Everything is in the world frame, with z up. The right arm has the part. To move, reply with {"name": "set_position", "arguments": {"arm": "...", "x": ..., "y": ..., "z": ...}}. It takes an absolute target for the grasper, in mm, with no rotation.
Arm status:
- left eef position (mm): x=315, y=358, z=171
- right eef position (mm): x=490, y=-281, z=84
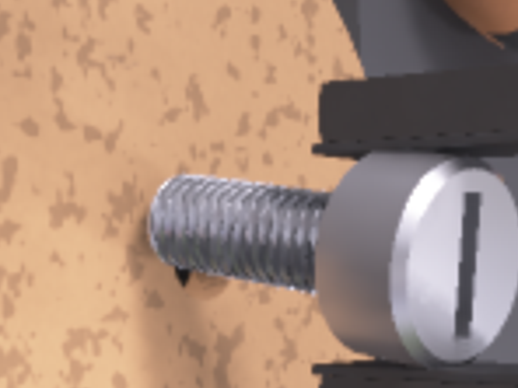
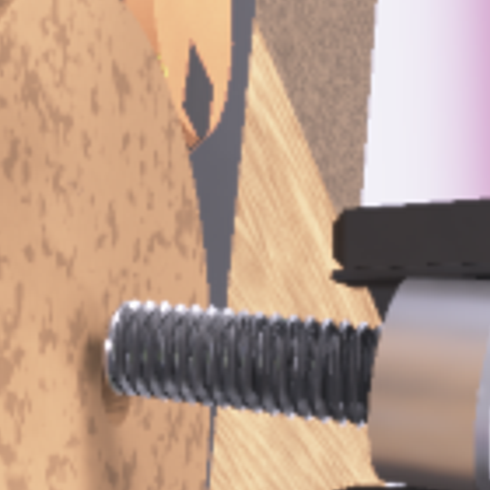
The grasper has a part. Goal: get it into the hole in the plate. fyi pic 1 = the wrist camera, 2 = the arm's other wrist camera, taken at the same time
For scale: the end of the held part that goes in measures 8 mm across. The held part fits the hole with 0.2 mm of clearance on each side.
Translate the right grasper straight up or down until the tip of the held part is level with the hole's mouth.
{"name": "set_position", "arguments": {"arm": "right", "x": 490, "y": -281, "z": 82}}
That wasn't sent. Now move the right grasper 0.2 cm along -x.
{"name": "set_position", "arguments": {"arm": "right", "x": 488, "y": -281, "z": 84}}
